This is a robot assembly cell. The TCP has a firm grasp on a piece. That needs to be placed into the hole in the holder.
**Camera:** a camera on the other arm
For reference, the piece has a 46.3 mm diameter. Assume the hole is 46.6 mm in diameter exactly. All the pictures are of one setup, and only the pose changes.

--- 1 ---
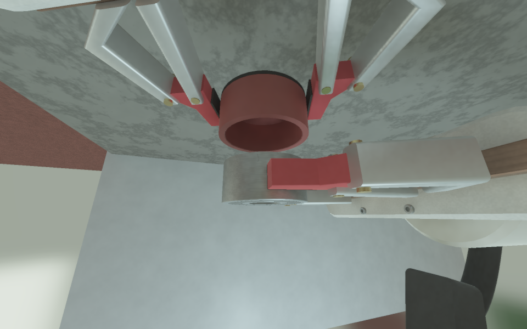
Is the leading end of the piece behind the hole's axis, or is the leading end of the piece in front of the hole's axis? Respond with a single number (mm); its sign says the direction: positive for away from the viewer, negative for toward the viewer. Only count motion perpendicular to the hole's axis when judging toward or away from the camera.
0.0
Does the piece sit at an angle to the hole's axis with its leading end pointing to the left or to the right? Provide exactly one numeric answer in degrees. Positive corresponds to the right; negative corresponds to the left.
0
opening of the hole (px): (263, 138)
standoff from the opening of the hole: 17.3 mm

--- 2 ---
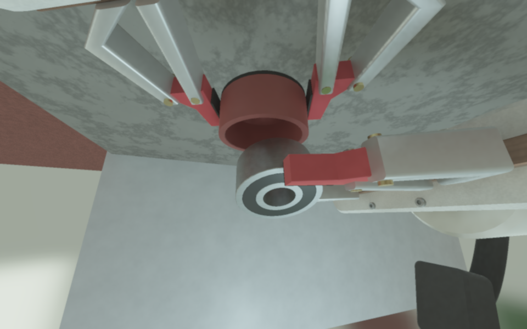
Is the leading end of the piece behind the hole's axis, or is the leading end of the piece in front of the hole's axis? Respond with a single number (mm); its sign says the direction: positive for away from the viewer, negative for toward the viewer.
+6.1
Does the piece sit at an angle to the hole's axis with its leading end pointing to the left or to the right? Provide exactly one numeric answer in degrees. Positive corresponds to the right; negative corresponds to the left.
-5
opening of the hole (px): (263, 138)
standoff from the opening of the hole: 17.5 mm

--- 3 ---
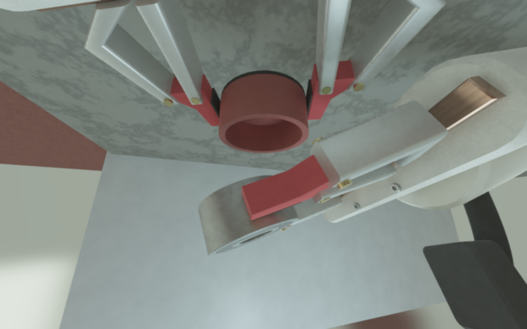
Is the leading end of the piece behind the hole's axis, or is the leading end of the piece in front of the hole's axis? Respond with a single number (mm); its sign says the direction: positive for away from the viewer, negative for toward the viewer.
-1.8
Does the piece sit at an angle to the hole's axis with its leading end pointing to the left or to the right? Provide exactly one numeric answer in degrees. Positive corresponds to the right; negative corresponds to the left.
-20
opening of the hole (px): (263, 138)
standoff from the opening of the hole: 35.7 mm
